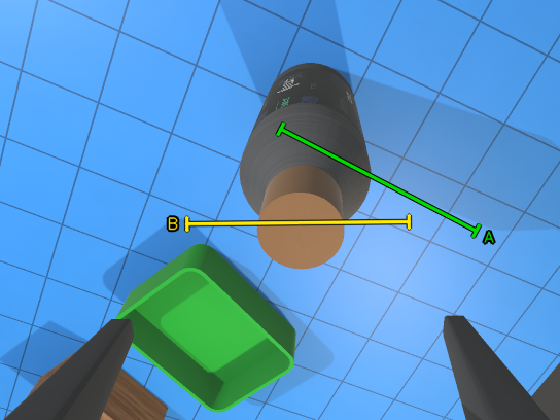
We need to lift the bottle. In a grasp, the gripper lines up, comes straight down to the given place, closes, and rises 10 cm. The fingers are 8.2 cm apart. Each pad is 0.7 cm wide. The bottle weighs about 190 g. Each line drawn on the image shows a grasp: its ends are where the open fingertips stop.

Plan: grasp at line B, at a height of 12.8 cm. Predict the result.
It's held firmly, and lifts cleanly.
